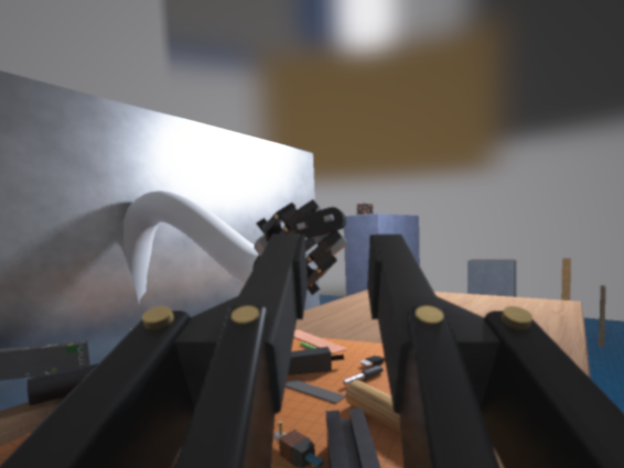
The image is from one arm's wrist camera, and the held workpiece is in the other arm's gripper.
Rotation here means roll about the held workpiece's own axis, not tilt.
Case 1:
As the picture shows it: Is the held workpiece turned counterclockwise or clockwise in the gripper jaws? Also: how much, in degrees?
clockwise, 22°
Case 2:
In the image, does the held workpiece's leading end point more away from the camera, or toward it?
toward
